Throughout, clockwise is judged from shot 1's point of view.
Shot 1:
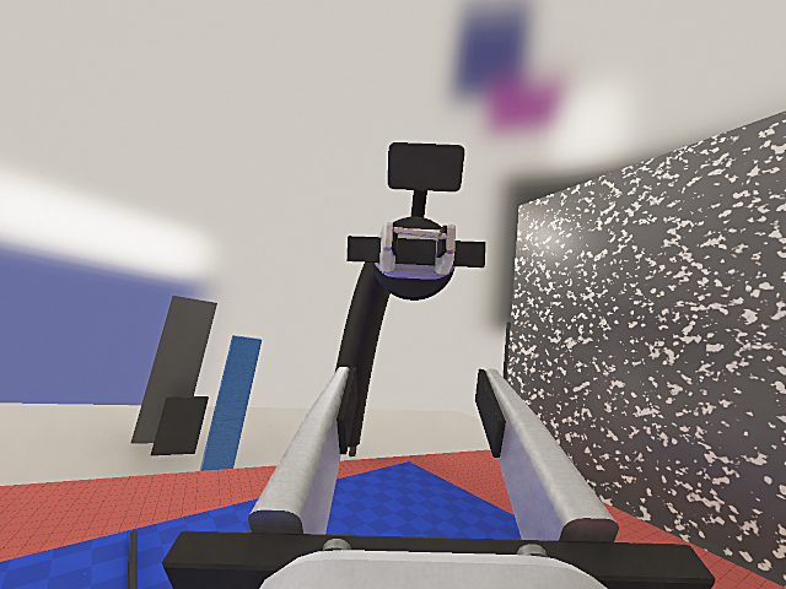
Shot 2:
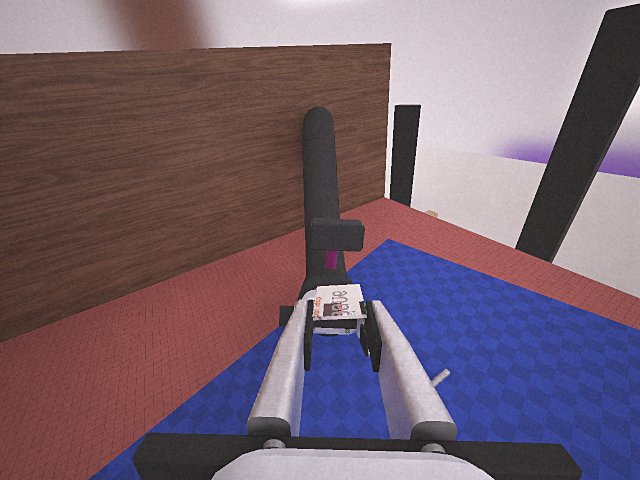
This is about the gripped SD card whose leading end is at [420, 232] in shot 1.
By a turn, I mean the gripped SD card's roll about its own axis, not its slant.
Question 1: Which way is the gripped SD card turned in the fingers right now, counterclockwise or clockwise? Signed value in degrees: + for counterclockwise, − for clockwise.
-5
